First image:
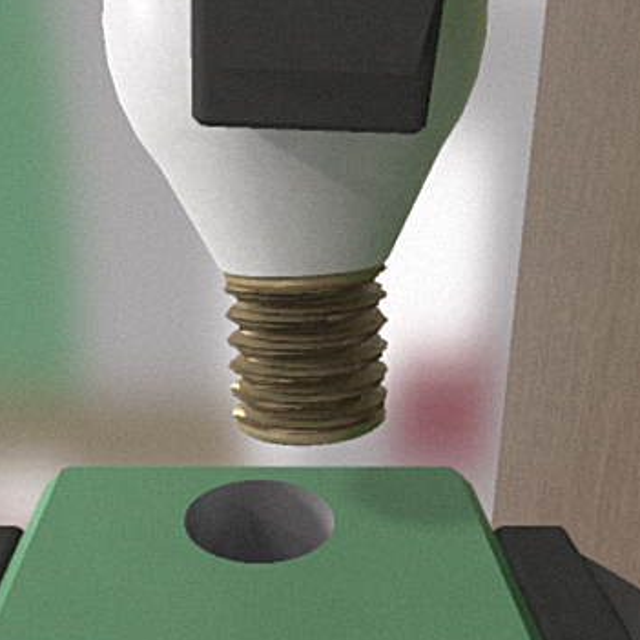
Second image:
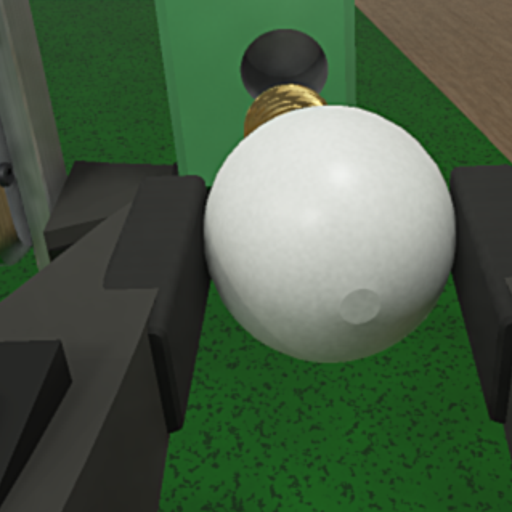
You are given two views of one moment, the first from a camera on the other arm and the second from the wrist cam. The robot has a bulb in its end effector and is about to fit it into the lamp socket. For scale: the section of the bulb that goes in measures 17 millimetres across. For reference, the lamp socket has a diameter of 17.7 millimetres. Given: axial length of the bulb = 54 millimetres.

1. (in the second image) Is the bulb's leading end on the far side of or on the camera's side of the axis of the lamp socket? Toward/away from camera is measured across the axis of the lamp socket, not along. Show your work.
The second image: leading end at (287, 124), lamp socket at (284, 70)
The first image: leading end at (310, 420), lamp socket at (259, 518)
Let g be the gap along the axis, d the offset away from the second image's camera, and s the offset to the right in the second image
s ≈ -0.2 mm
In the second image it looks 10.2 mm out along the axis: 0.38 g + 0.92 d = 10.2
In the first image it looks 10.7 mm out along the axis: 0.83 g + 0.56 s = 10.7
Solving: g = 13.0 mm, d = 5.7 mm
So: far side
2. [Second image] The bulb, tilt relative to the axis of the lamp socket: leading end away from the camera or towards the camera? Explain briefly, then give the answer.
If it were straight, the bulb would be seen about 27° from end-on
It's seen about 24° from end-on
Its rear end leans 27 - 24 = 3° towards the camera, so its leading end points away from the camera
So: away
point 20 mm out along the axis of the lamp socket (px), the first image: (259, 360)
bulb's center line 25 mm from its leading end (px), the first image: (300, 177)
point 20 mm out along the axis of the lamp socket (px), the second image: (287, 114)
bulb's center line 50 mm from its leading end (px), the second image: (351, 284)
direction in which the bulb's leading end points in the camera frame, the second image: [-0.19, -0.34, 0.92]
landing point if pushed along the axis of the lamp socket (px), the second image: (285, 95)
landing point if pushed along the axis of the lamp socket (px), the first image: (306, 518)
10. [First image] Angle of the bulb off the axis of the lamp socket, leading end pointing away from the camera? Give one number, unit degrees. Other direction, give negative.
-7
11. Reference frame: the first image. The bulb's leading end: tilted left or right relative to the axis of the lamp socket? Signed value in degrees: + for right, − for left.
4
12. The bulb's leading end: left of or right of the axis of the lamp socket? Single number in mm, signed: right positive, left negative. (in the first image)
5.6
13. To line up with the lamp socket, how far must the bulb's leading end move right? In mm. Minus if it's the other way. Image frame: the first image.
-5.6
